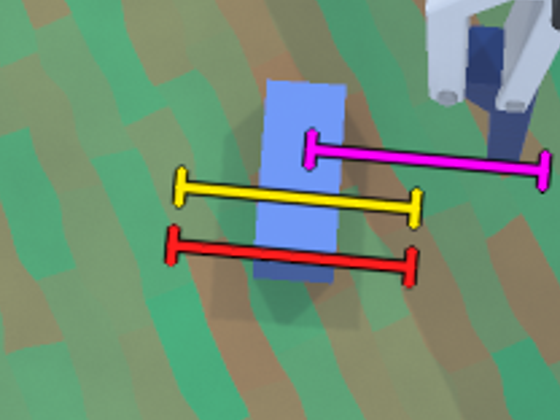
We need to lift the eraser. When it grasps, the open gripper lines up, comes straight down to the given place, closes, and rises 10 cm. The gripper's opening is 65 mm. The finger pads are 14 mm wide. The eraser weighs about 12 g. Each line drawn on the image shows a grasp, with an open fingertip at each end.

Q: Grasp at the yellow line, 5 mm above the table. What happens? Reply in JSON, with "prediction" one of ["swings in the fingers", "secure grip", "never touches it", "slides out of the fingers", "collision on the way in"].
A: {"prediction": "secure grip"}
